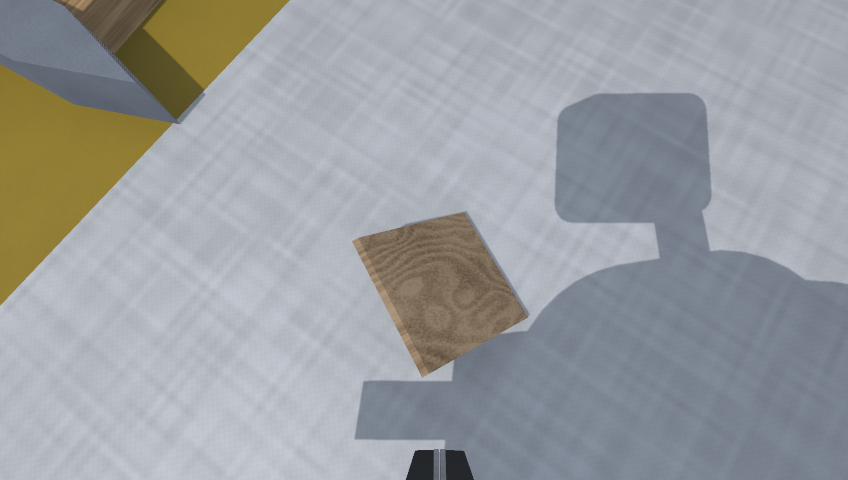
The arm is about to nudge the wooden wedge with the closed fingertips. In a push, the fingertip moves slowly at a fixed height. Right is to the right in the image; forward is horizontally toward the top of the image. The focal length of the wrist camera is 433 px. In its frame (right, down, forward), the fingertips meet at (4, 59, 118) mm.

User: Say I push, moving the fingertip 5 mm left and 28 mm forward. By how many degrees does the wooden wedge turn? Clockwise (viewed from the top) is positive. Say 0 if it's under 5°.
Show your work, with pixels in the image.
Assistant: The push goes from (439, 456) to (420, 351).
In the image, it goes mostly up.
The center of mass is at (431, 293).
The push's line passes left of the center of mass.
Pushing up, left of the center of mass, turns it clockwise.
Answer: 6

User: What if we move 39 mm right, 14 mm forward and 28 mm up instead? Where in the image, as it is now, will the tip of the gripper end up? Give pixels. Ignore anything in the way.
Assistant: (619, 413)

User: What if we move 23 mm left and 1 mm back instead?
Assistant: (355, 458)

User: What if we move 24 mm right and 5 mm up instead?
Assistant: (534, 461)
